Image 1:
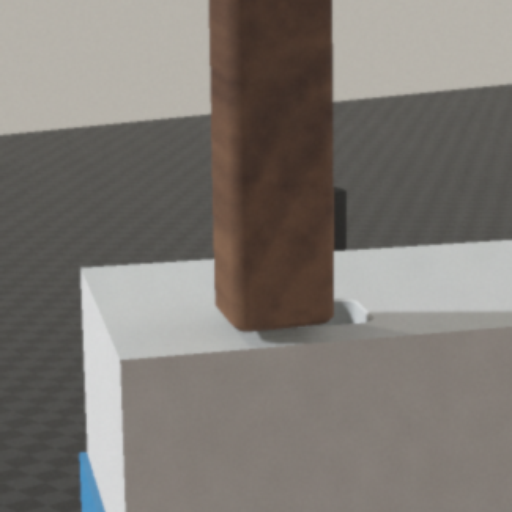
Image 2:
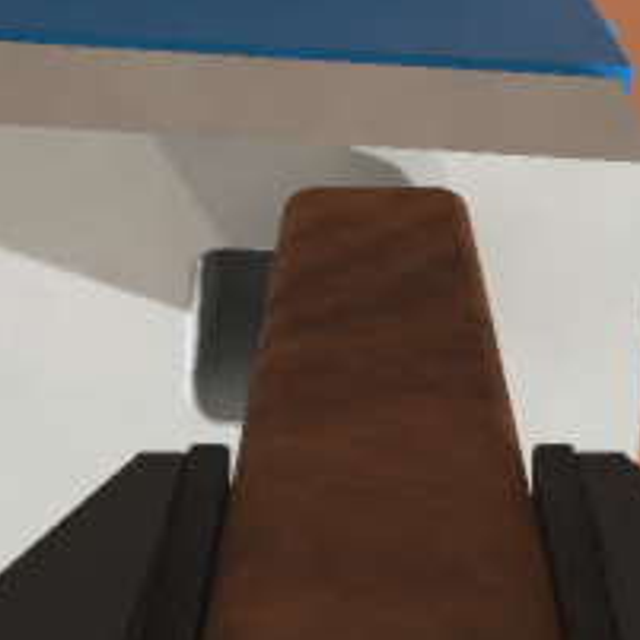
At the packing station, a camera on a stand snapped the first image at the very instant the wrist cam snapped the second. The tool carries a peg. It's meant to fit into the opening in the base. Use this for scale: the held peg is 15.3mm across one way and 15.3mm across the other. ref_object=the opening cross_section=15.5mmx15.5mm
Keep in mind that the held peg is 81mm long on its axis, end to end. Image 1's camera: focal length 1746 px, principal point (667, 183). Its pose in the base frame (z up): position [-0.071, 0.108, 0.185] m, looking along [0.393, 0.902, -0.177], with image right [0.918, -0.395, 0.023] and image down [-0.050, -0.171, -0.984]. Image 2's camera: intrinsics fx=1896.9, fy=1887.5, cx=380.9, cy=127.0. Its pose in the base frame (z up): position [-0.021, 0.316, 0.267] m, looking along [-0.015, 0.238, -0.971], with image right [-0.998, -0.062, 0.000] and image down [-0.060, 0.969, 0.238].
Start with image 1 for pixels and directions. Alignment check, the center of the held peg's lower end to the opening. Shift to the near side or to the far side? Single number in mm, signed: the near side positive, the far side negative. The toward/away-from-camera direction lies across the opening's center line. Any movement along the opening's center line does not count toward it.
-8.2

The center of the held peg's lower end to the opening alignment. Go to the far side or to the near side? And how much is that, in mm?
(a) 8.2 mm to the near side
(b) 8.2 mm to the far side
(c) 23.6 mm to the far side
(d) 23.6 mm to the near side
b

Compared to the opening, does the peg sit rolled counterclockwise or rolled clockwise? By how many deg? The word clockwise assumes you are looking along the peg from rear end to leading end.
counterclockwise, 3.5°

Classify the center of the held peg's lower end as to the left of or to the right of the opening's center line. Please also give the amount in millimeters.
left, 6.0 mm

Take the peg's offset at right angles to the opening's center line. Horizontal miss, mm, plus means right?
-6.0 mm

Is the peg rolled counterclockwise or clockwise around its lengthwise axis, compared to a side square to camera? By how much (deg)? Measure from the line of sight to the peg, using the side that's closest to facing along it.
counterclockwise, 14.1°

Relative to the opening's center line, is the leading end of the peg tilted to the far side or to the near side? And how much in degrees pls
far side, 2.6°

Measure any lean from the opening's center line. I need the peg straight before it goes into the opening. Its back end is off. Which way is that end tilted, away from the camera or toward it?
Toward the camera.
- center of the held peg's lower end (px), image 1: (274, 315)
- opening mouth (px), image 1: (314, 313)
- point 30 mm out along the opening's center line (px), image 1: (311, 123)
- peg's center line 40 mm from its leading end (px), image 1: (270, 52)
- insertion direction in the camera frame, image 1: [-0.02, 0.98, 0.18]
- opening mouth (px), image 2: (281, 340)
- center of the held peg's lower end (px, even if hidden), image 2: (375, 274)
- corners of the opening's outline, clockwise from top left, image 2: (193, 247), (379, 258), (368, 430), (186, 420)
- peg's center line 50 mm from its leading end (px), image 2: (379, 512)
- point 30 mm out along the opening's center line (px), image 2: (259, 490)
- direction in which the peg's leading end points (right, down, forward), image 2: [-0.01, -0.19, 0.98]
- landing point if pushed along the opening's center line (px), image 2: (375, 267)
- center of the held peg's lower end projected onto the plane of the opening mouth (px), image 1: (274, 328)
